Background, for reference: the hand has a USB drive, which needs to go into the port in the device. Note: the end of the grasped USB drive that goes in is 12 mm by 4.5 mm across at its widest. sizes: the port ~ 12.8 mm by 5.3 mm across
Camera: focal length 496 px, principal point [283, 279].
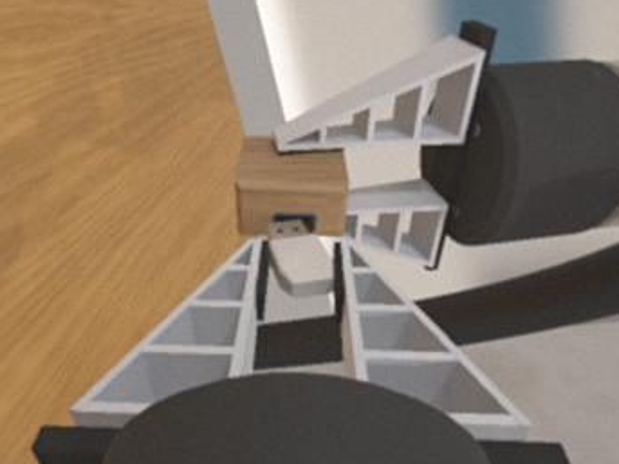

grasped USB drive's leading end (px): [283, 227]
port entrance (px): [294, 223]
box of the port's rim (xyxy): [275, 216, 313, 229]
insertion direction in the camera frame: [0.02, -0.62, 0.78]
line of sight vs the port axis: 32°
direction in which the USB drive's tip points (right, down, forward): [-0.25, -0.60, 0.76]
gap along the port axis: 6.3 mm
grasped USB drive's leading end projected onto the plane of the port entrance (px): [283, 217]

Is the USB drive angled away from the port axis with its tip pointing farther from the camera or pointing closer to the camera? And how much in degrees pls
farther, 1°

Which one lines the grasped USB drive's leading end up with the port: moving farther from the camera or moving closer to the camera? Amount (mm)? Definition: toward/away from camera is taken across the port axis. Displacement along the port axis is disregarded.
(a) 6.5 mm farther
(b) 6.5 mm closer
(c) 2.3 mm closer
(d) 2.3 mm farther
d

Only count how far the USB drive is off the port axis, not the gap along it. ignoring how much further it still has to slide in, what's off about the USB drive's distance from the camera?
it's too close

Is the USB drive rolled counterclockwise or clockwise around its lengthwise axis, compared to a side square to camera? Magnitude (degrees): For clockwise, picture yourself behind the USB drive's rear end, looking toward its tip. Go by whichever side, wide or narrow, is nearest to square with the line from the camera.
clockwise, 23°

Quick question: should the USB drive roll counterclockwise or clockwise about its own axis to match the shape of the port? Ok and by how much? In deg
counterclockwise, 1°

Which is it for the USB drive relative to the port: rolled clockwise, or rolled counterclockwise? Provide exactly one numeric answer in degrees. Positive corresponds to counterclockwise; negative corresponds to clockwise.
-1

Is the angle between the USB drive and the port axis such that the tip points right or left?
left

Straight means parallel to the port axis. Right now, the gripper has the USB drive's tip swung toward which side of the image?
Left
